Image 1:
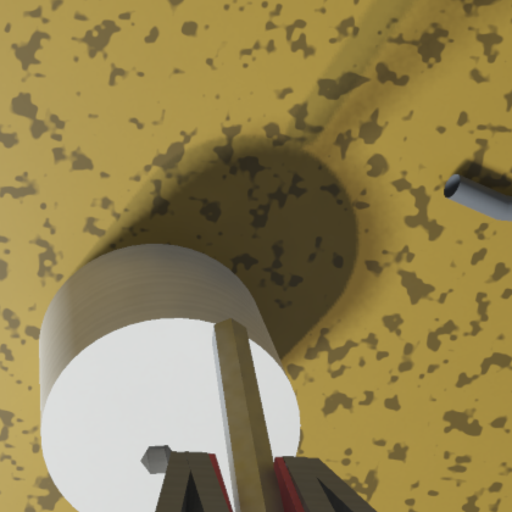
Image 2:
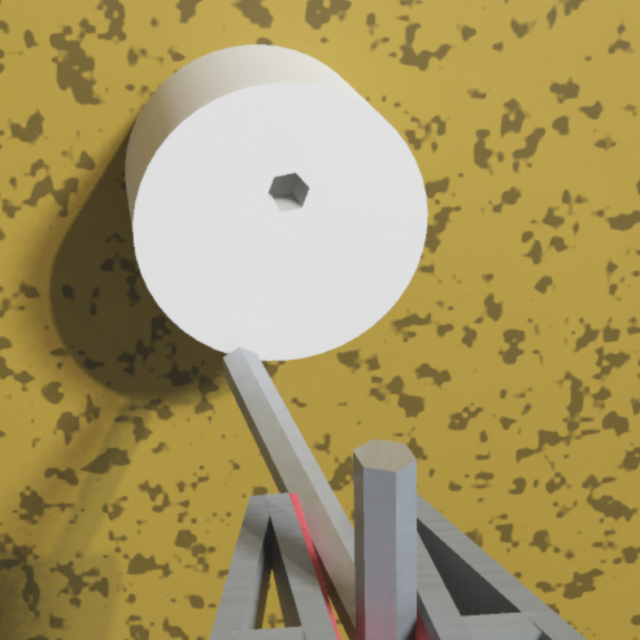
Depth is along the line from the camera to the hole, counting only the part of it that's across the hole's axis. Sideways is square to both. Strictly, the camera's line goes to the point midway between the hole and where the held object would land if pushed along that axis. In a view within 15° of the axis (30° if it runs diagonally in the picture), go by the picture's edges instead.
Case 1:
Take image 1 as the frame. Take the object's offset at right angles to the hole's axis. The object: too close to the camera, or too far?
Too close
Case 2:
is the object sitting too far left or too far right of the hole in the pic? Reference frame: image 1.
too far right
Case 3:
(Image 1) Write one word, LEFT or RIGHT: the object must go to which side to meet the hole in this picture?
LEFT
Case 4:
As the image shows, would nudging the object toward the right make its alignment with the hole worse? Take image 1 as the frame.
Yes
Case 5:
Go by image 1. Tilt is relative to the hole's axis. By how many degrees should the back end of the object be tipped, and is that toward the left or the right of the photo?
5°, toward the right.
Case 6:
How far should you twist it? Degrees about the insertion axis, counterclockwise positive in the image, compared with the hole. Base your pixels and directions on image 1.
-22
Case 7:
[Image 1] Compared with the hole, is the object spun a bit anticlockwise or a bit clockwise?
anticlockwise
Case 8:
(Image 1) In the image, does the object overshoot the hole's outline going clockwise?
No.
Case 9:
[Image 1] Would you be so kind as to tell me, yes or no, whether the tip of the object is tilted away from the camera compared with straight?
Yes
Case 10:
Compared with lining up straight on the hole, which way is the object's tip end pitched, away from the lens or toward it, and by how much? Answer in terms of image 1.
Away from the lens, 3°
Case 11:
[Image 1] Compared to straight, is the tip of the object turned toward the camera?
No
